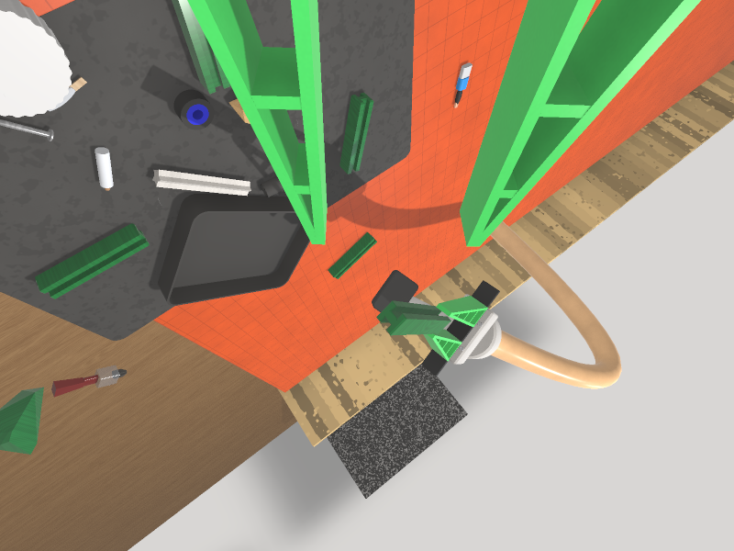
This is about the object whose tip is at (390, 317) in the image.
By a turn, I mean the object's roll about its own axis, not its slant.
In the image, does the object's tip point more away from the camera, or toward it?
Toward
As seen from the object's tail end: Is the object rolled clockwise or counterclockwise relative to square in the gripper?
Counterclockwise
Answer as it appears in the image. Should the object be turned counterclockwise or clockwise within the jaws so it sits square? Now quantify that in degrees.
Counterclockwise, 12°
